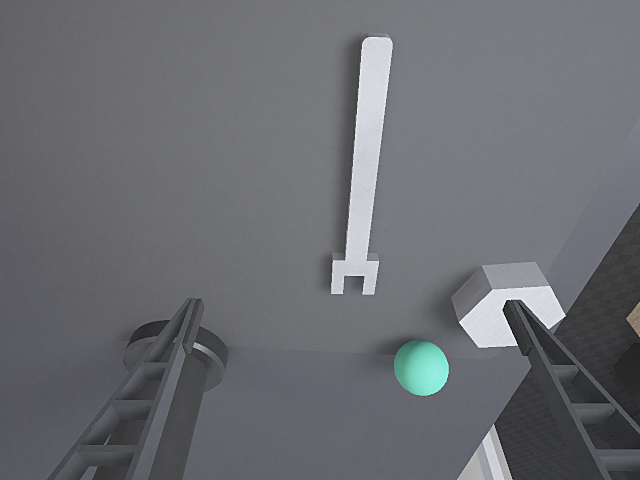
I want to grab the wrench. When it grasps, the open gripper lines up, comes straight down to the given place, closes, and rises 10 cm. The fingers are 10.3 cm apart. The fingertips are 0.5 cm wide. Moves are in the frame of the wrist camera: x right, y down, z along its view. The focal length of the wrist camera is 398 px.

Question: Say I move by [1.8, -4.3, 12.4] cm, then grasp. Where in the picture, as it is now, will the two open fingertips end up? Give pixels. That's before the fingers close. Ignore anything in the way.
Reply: [285, 207] and [443, 207]

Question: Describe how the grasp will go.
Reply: It's held firmly, and lifts cleanly.
